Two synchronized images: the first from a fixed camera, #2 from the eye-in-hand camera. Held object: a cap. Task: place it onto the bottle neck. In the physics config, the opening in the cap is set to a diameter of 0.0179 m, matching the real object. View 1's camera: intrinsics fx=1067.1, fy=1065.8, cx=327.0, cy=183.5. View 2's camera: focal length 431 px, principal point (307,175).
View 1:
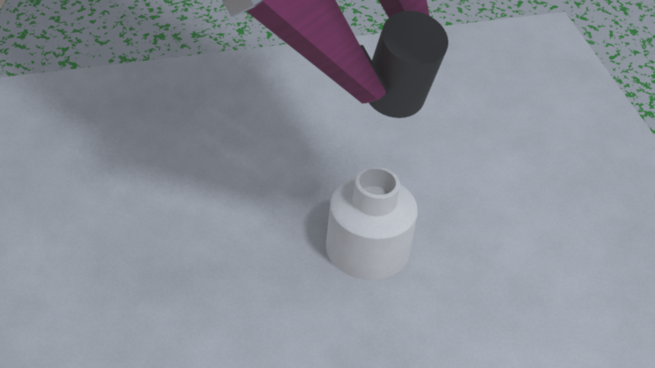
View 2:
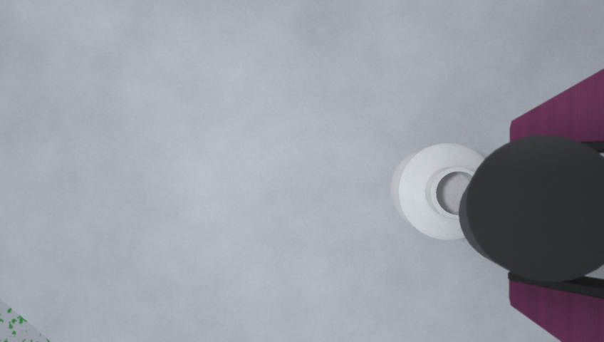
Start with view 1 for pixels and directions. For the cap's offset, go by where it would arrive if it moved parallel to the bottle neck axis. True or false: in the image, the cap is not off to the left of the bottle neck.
True
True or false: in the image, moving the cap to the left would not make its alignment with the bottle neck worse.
True
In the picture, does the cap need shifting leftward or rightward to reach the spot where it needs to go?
It needs shifting leftward.
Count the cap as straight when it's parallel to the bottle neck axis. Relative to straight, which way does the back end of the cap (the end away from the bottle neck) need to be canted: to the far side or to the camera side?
Far side
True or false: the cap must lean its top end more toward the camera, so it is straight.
False
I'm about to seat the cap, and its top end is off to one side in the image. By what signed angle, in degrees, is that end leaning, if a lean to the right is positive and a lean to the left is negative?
8°
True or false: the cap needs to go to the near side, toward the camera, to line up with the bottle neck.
True
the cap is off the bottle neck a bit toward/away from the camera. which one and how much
away, 3 mm
